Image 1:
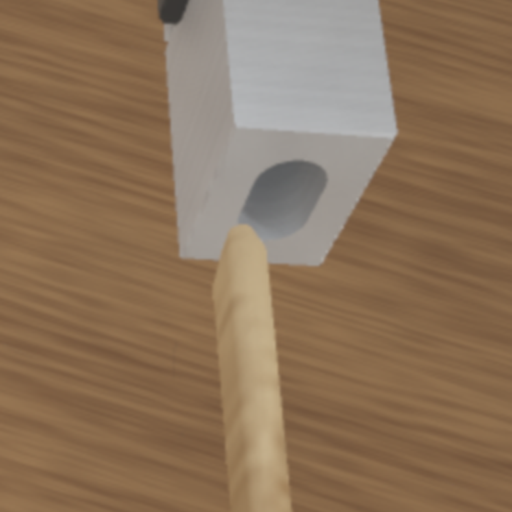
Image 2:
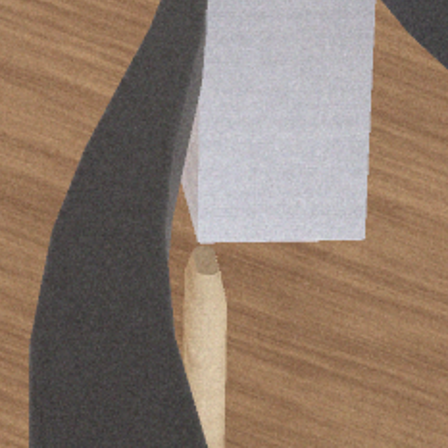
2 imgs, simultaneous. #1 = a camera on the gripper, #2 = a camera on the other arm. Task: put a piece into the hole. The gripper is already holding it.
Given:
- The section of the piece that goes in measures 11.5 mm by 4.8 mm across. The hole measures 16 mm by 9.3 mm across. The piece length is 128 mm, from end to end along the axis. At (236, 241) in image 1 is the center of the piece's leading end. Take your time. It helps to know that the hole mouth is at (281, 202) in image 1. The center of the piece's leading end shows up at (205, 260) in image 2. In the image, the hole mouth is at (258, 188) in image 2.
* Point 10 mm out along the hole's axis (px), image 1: (288, 268)
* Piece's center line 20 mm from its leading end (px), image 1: (249, 384)
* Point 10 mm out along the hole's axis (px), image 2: (257, 258)
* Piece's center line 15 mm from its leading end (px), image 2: (204, 363)
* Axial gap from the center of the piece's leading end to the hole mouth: 0.008 m
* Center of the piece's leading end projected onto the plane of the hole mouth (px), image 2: (206, 200)
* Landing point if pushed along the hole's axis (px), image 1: (231, 184)
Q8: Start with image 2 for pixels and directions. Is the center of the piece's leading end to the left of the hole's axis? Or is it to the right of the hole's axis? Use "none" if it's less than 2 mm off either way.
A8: Left
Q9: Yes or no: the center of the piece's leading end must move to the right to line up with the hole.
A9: Yes
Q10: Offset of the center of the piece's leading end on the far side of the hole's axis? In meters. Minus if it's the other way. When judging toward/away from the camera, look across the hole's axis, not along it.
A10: -0.004
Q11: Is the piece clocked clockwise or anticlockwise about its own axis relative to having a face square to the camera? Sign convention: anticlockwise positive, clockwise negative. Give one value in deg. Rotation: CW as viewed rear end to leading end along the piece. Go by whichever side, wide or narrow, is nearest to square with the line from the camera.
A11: -7
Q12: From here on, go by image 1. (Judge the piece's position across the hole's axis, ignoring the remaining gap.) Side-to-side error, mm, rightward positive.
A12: -6 mm
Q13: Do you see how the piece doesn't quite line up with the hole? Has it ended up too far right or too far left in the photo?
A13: It's ended up too far left.
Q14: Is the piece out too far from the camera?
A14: No
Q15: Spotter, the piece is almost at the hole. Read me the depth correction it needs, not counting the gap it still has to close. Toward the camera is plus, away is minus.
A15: -5 mm
